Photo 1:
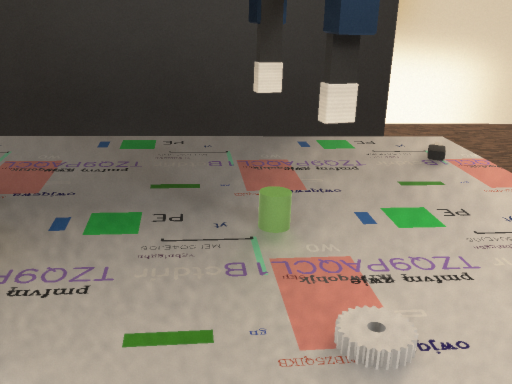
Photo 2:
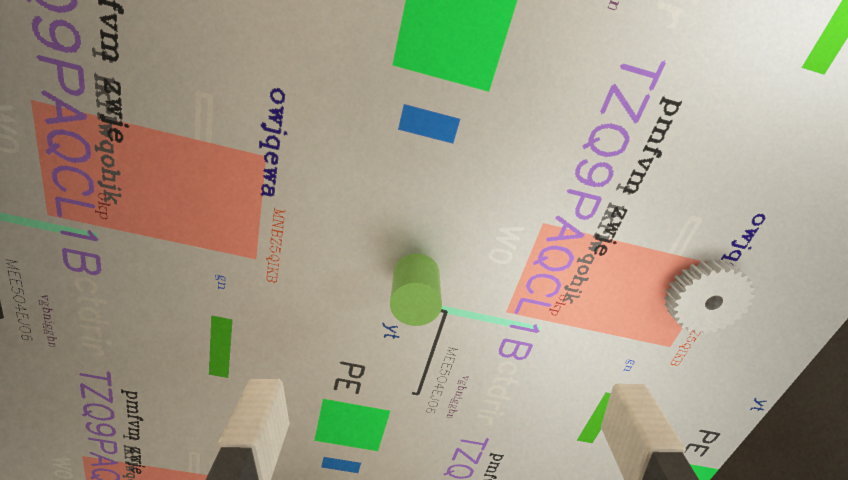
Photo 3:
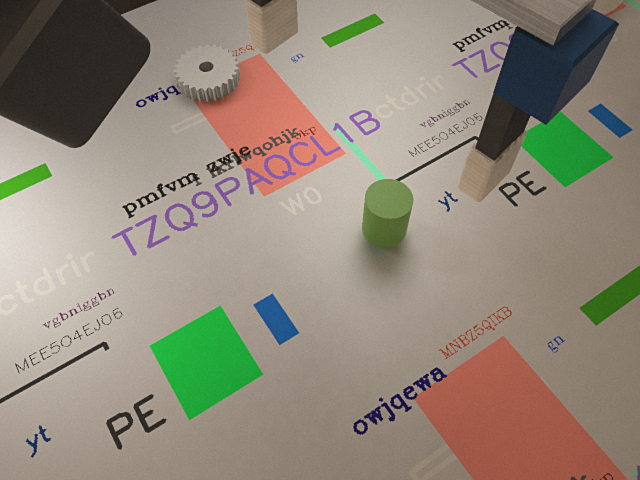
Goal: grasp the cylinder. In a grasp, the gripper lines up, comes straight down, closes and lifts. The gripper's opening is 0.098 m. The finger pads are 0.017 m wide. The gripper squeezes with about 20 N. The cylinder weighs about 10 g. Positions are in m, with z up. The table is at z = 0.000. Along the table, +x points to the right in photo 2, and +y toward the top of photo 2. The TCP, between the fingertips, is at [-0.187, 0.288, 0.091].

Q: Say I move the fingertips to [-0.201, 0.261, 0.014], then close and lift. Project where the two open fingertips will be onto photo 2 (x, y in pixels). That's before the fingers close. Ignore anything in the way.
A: [311, 320] and [509, 323]

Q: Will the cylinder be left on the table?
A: Yes.

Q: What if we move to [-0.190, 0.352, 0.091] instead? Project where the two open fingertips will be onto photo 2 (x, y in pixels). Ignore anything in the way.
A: [237, 208] and [644, 216]

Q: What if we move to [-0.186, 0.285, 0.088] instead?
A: [295, 401] and [604, 404]

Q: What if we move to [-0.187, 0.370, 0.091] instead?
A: [233, 129] and [675, 139]
